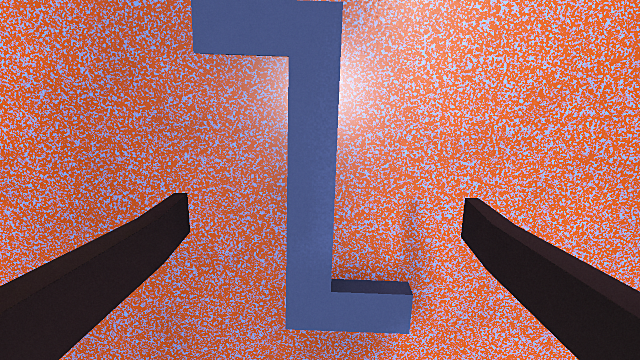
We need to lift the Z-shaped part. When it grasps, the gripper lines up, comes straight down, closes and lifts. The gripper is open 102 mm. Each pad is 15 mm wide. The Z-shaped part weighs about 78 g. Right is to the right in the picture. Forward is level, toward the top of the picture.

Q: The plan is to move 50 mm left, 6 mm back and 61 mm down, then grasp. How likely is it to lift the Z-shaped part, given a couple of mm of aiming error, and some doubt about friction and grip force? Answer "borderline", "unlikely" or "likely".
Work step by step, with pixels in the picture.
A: Open fingertips: (130, 183) and (327, 186)
Their height above the table: 6 mm
Way in: a finger hits the Z-shaped part at (327, 176).
Answer: unlikely

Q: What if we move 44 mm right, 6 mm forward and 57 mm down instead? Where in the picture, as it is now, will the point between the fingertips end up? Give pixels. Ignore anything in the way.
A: (414, 164)

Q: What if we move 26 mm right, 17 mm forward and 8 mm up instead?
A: (400, 175)

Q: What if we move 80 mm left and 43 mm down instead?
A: (155, 183)

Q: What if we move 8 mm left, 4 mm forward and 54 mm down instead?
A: (309, 169)

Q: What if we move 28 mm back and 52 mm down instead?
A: (325, 232)

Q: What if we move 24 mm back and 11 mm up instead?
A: (324, 287)

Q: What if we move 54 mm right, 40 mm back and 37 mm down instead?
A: (437, 269)
